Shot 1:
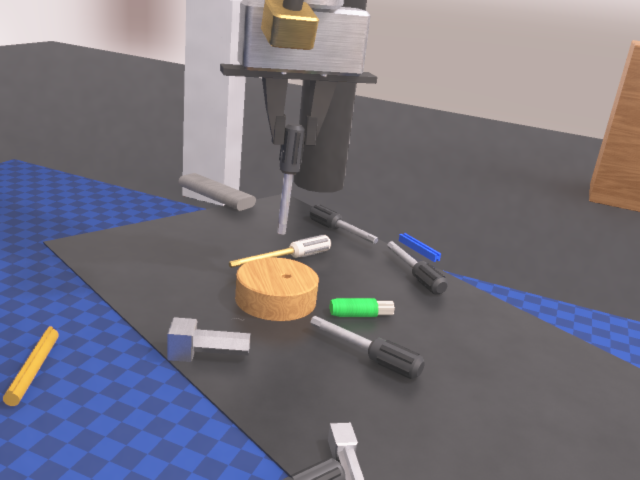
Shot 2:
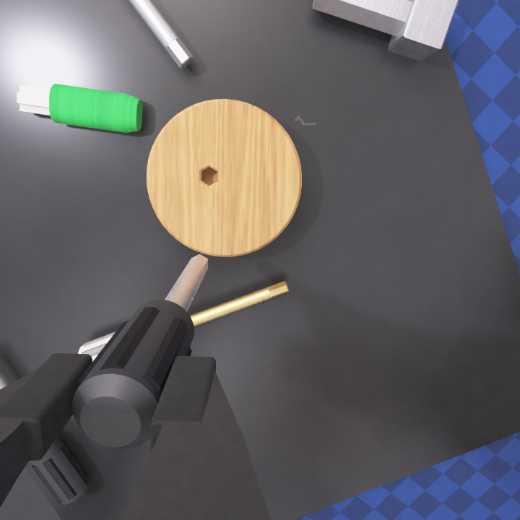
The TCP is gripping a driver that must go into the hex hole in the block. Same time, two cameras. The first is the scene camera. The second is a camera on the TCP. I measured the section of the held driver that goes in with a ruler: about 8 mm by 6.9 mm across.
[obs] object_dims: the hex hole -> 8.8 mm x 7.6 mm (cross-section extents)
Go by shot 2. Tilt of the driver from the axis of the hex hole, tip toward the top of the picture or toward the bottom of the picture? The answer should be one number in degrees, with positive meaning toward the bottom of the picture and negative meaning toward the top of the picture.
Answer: -4
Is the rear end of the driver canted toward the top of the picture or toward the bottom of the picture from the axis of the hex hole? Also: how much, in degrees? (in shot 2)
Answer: down, 4°
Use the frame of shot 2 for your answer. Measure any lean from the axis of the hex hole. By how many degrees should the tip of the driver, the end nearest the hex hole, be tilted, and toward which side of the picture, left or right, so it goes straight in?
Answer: 3° to the left
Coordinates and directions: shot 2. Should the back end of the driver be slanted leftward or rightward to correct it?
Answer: It should be slanted rightward.
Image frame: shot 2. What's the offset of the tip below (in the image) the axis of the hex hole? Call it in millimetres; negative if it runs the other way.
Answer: +34
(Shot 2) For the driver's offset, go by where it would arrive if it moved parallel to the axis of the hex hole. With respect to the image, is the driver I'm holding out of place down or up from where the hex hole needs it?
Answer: down
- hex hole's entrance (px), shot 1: (286, 275)
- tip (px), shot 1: (281, 233)
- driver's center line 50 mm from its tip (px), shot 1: (288, 179)
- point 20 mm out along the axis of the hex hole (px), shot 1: (288, 255)
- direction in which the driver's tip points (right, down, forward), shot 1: [-0.13, 0.94, 0.32]
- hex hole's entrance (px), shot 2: (209, 176)
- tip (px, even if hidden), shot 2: (199, 262)
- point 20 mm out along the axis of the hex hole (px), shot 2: (204, 178)
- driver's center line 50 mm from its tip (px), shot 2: (170, 314)
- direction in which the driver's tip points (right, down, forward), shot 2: [0.04, -0.31, 0.95]
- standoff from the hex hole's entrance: 25 mm
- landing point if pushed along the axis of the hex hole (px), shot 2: (206, 250)
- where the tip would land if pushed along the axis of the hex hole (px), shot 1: (278, 258)
